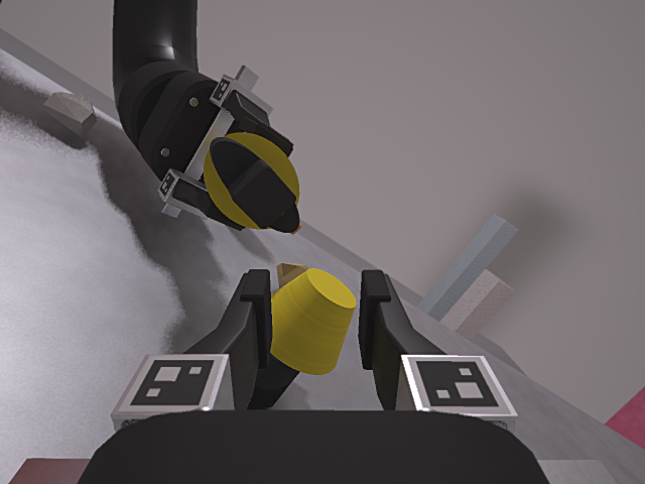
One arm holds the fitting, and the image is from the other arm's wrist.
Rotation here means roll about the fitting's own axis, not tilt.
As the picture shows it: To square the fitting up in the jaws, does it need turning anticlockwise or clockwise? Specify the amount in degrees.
Anticlockwise, 16 degrees
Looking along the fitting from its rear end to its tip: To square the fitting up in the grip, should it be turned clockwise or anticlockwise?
Clockwise
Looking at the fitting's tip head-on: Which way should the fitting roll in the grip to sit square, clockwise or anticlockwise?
Anticlockwise
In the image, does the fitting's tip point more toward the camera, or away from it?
Toward
